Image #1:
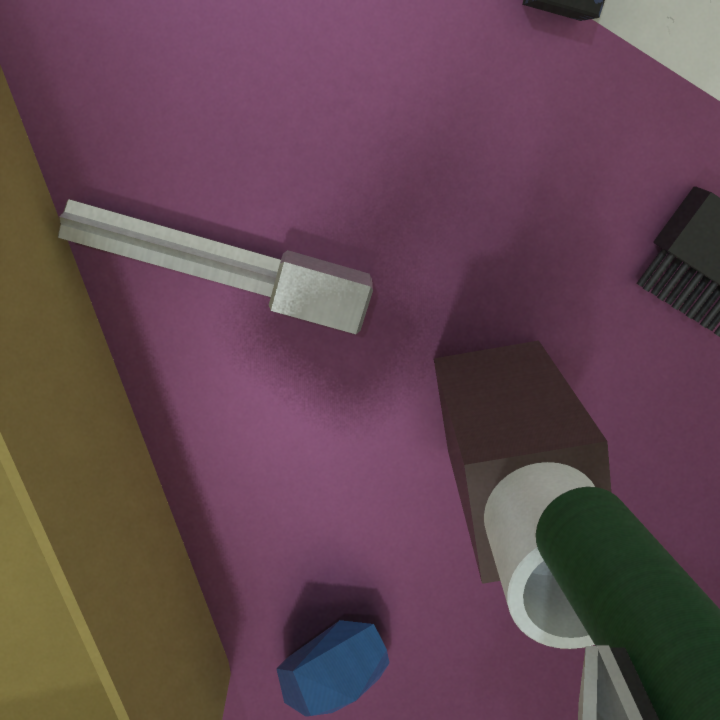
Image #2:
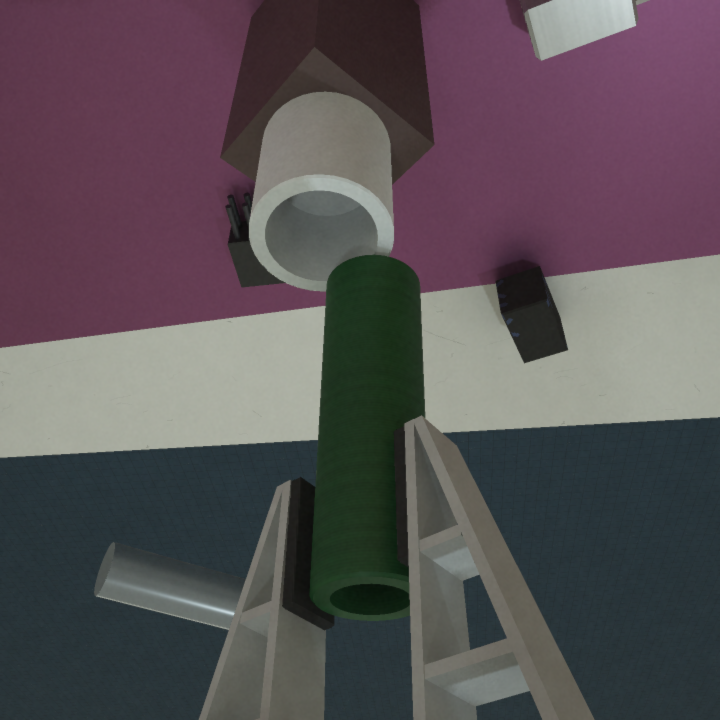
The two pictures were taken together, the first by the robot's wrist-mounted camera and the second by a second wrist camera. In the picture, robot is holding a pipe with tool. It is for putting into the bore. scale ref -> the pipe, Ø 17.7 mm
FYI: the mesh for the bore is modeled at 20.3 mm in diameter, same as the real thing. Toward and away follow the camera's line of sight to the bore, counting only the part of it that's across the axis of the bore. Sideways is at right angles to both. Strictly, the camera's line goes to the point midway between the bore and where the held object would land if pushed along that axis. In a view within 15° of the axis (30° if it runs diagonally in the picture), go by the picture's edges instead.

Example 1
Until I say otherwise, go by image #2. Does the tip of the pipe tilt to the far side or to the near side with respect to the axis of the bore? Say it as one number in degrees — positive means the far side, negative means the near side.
-6
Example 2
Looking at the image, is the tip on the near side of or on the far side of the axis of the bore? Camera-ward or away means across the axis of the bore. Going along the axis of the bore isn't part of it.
far side
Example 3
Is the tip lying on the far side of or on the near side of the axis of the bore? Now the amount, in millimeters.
10.6 mm to the far side
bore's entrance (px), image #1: [576, 593]
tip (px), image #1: [583, 531]
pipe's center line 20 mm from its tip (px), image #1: [627, 591]
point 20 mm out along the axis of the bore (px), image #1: [608, 667]
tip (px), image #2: [373, 288]
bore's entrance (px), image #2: [321, 238]
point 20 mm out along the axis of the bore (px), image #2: [317, 314]
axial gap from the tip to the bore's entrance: 1.1 mm
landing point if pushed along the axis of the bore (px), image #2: [373, 284]
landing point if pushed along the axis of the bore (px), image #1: [581, 528]
